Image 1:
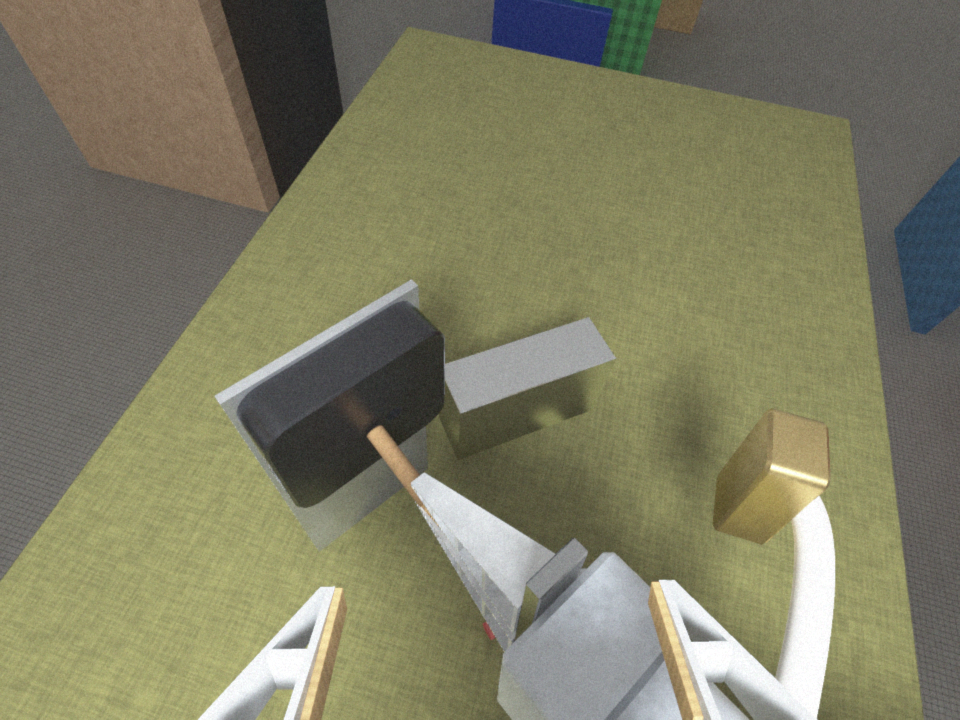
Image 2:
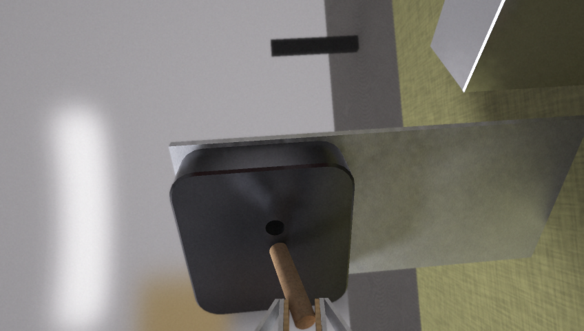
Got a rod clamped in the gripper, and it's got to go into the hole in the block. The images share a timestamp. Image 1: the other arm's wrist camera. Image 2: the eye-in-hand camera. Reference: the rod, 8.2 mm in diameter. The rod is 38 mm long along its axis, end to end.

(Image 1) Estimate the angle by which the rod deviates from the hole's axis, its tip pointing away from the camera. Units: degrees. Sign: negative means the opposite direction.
-12

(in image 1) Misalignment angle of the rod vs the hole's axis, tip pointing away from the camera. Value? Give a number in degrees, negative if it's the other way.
-12

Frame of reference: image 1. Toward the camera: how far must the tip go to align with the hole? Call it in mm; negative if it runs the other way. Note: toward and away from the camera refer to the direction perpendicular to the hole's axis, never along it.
-2.1

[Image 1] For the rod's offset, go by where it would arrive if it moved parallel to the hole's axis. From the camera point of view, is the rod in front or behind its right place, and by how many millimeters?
In front, 2.1 mm

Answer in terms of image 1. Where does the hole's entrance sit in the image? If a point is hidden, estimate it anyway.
[394, 413]

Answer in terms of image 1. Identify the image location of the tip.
[374, 430]

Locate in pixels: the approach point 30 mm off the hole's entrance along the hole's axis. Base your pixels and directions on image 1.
[436, 461]

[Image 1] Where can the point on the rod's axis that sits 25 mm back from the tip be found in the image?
[408, 476]

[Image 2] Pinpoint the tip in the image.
[278, 249]

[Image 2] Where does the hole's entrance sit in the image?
[275, 227]

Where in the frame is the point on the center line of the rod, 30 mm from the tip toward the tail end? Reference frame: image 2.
[298, 303]

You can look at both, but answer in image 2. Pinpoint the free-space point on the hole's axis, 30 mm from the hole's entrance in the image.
[278, 282]

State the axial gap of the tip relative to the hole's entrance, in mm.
0.9 mm

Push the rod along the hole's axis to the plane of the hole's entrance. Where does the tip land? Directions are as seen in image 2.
[277, 247]

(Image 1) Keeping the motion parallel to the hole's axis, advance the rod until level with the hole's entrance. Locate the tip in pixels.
[373, 429]

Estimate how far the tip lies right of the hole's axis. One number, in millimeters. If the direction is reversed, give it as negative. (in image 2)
0.6

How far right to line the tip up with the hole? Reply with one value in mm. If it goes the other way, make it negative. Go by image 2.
-0.6
